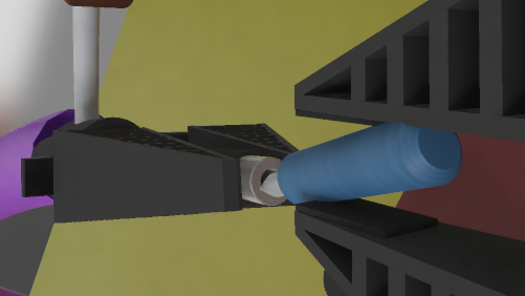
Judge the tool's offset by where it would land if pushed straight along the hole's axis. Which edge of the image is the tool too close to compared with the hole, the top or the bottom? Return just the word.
bottom
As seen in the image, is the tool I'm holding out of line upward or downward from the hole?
downward
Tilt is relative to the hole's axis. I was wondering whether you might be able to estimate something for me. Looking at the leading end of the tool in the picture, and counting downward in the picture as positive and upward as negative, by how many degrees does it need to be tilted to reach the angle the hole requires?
-10.5°
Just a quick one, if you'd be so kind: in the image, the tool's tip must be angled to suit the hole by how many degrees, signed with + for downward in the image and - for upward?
-10.5°
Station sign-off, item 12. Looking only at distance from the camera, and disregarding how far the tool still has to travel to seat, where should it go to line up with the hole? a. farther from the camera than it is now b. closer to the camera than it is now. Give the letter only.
a
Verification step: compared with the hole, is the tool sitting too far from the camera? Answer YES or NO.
NO
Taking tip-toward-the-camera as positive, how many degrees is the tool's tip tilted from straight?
-2.9 degrees
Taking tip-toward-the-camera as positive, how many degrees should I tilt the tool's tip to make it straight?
2.9 degrees
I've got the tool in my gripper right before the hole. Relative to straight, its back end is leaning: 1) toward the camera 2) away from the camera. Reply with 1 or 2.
1
